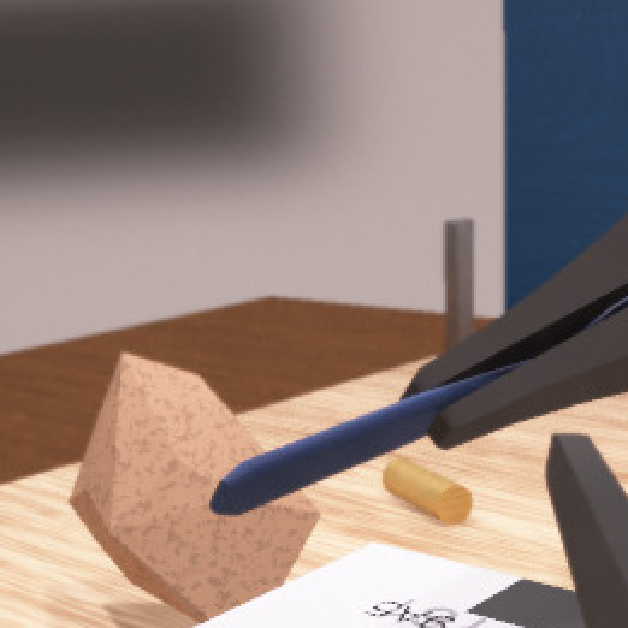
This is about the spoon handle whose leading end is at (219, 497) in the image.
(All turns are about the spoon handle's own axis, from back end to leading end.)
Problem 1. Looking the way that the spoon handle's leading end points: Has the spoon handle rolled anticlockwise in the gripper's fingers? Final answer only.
no

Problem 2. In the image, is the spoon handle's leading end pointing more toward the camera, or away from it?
toward
